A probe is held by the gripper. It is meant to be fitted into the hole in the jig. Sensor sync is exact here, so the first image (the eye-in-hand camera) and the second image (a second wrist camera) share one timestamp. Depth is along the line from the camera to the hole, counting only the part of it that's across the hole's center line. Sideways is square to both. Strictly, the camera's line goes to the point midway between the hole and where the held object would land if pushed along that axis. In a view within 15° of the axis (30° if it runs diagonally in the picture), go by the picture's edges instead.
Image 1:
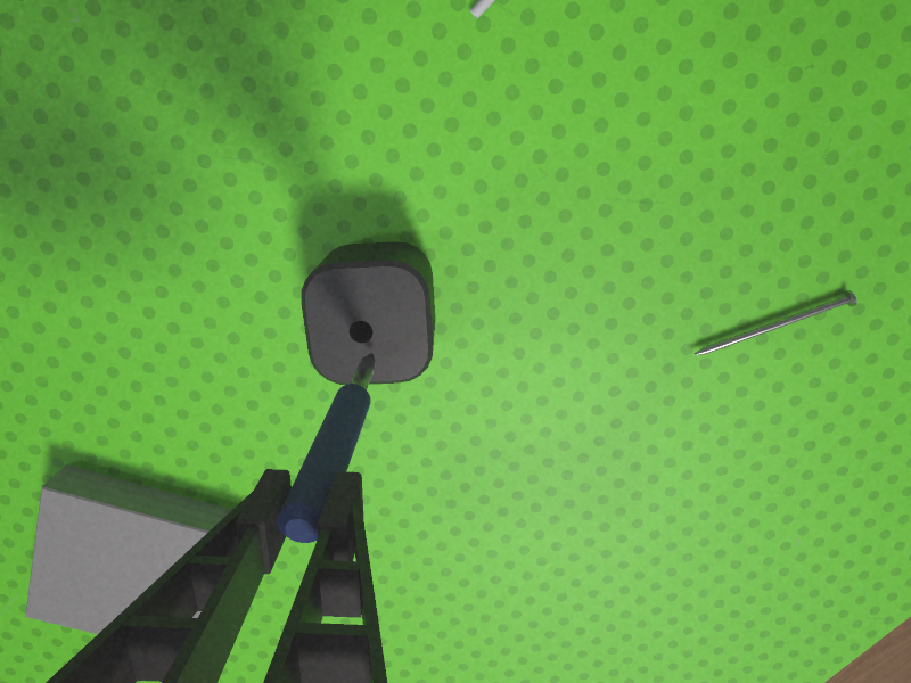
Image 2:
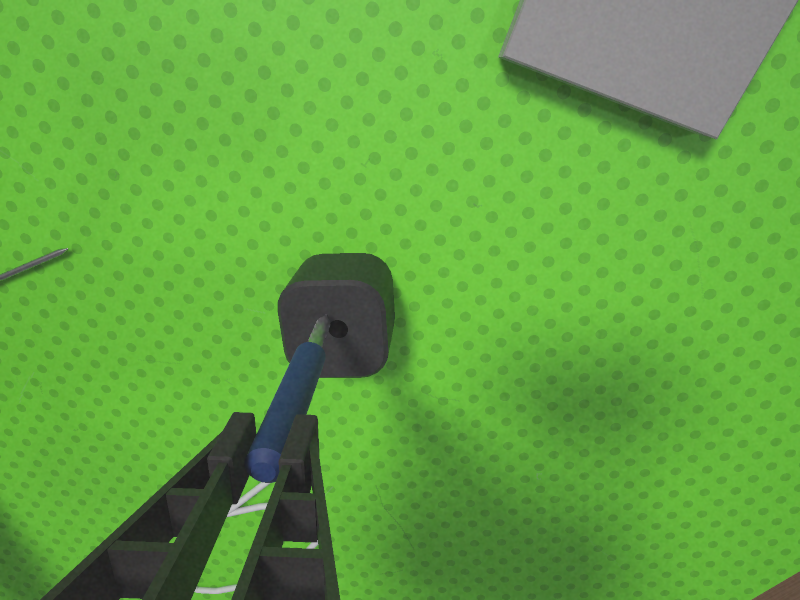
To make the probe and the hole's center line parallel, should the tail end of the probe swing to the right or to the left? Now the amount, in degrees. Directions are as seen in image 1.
1 degree right
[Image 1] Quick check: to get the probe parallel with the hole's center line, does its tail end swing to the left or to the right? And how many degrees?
1 degree right
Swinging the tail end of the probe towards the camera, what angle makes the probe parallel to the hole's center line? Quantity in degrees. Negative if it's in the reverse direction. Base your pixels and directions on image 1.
3
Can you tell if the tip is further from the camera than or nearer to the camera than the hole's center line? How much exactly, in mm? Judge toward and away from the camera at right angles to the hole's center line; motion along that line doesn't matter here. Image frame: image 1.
4.7 mm further
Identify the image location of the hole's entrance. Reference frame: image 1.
(361, 332)
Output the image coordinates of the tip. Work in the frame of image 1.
(371, 354)
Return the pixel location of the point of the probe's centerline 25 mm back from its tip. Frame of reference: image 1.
(356, 391)
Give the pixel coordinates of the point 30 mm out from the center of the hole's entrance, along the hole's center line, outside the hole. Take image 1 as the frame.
(344, 370)
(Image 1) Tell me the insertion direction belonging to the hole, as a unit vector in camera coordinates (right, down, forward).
[-0.01, -0.35, 0.94]
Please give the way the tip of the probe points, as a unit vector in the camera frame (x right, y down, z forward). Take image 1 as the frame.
[0.03, -0.38, 0.92]
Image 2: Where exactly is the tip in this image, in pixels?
(326, 315)
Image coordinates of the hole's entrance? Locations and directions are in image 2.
(338, 329)
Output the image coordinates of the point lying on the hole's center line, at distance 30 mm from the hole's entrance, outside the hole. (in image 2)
(320, 374)
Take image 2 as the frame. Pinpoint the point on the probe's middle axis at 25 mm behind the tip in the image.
(313, 348)
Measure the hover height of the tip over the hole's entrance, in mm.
2.1
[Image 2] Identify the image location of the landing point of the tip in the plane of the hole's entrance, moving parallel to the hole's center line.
(327, 312)
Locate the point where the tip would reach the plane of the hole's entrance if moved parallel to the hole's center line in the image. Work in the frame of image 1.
(372, 351)
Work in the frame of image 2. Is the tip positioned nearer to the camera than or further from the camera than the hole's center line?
Nearer
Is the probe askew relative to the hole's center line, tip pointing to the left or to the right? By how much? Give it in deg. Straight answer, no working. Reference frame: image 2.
1 degree left
